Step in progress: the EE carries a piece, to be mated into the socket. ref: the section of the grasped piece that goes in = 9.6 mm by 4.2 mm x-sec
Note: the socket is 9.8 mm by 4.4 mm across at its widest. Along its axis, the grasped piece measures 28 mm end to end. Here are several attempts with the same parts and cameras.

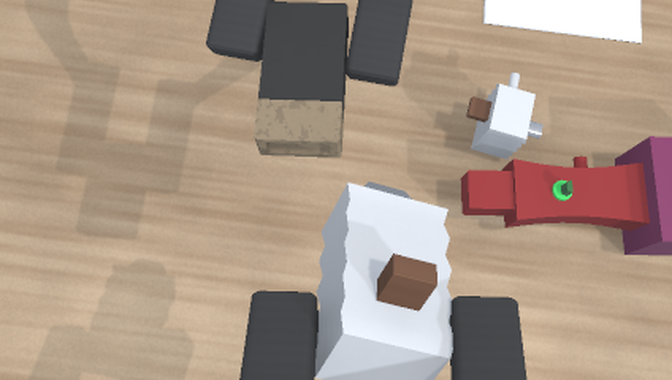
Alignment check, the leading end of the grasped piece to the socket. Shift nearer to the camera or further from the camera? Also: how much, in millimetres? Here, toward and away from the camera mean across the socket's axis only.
Further, 0.7 mm
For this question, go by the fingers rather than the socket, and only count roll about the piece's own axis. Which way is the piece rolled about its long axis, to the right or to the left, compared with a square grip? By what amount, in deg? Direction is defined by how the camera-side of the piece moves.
Right, 20°
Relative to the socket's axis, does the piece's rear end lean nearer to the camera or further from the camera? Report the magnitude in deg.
Nearer, 22°
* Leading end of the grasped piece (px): [384, 191]
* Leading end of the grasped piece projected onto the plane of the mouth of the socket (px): [385, 152]

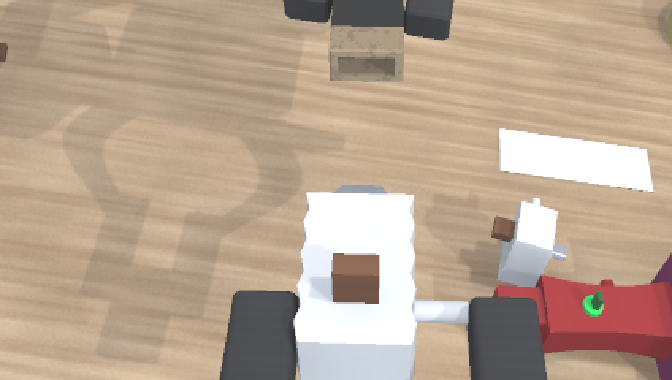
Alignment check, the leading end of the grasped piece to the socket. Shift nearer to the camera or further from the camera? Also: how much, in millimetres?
0.0 mm
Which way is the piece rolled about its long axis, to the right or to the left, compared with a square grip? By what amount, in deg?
0°
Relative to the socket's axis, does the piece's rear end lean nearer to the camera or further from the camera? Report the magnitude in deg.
0°
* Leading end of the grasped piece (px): [361, 190]
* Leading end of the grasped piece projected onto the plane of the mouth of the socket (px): [366, 66]

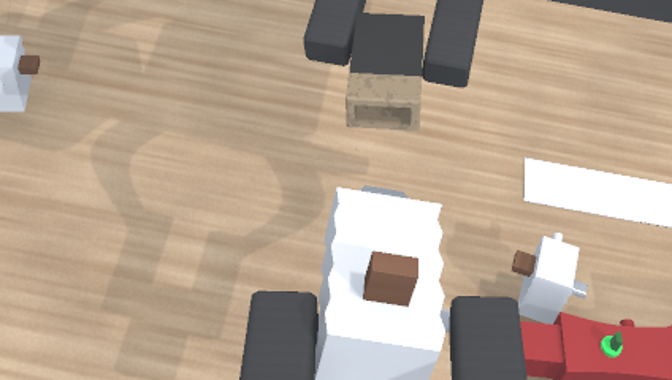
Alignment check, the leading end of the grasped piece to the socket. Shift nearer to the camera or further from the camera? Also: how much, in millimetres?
Further, 6.5 mm
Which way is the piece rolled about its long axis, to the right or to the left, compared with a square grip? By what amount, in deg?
Right, 11°
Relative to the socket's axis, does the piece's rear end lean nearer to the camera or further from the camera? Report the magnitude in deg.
Nearer, 2°
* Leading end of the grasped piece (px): [382, 193]
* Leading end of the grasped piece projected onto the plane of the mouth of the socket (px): [391, 89]
